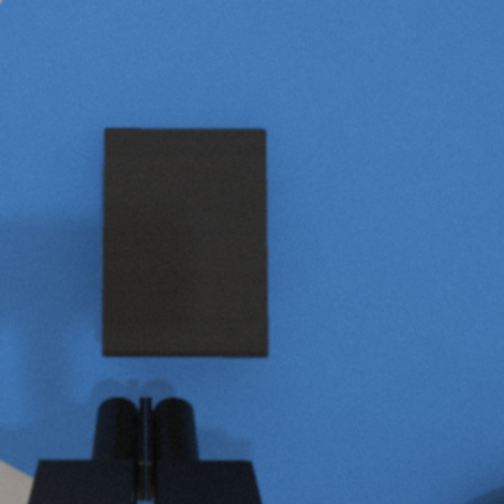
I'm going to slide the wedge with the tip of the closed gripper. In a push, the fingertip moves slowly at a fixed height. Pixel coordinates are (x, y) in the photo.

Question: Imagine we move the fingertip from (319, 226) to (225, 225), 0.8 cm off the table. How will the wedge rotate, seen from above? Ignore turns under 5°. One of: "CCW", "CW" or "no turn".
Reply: CCW
